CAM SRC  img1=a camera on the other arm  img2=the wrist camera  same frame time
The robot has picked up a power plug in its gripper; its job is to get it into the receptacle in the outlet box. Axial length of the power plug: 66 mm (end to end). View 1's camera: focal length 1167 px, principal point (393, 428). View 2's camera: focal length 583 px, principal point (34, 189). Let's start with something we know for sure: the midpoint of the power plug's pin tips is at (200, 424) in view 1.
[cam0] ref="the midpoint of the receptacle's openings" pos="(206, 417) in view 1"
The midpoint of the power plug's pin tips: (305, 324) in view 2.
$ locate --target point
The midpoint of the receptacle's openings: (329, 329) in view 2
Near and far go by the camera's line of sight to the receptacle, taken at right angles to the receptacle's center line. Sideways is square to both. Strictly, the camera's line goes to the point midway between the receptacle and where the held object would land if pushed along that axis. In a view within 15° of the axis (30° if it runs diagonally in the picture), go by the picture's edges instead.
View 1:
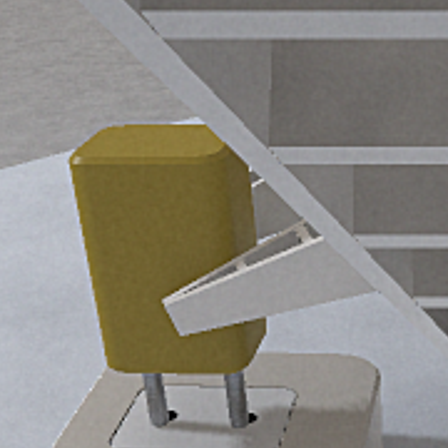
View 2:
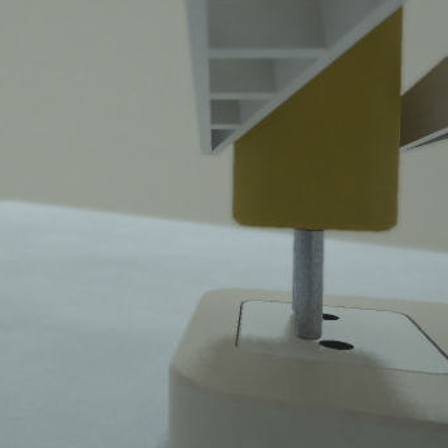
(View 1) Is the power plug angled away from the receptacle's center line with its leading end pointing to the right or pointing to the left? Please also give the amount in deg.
Right, 1°
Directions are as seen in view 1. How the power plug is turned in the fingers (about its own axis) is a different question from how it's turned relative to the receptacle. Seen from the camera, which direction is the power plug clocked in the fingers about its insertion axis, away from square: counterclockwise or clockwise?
clockwise
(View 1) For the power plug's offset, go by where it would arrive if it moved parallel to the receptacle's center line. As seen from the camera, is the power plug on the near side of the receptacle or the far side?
near
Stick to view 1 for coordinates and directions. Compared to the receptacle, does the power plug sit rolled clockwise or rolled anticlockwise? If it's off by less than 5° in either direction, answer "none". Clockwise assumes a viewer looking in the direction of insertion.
none
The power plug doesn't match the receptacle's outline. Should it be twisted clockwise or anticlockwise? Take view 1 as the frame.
anticlockwise
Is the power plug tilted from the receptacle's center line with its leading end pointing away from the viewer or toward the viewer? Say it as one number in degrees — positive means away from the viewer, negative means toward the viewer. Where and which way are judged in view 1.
0
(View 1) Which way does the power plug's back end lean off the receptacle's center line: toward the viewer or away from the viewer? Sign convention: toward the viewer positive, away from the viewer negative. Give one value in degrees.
0
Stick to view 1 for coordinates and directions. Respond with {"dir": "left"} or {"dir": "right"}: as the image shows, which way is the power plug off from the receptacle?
{"dir": "left"}
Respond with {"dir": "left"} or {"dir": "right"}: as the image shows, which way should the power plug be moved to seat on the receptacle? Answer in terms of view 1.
{"dir": "right"}
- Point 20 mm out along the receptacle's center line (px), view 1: (197, 339)
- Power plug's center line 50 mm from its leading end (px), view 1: (169, 216)
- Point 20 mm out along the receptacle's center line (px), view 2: (332, 220)
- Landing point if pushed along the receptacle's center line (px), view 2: (305, 326)
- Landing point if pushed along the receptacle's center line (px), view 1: (200, 425)
